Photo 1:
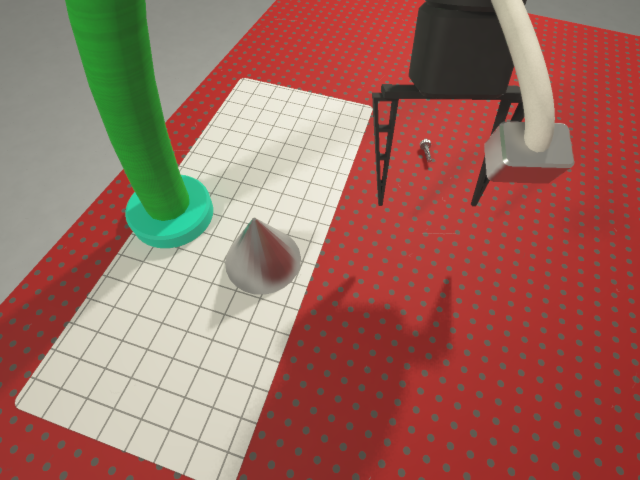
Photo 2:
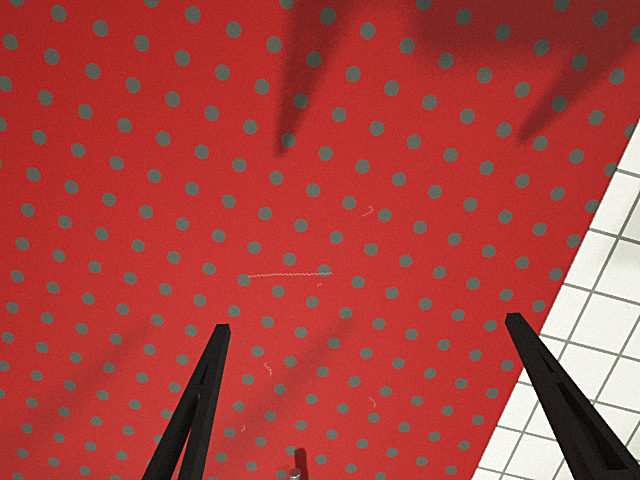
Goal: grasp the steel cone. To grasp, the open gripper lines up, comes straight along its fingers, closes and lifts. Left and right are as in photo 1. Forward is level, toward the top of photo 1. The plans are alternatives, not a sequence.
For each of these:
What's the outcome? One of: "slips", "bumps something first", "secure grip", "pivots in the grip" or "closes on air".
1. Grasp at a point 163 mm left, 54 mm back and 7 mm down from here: closes on air
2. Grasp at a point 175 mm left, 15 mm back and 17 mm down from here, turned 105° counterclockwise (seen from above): slips
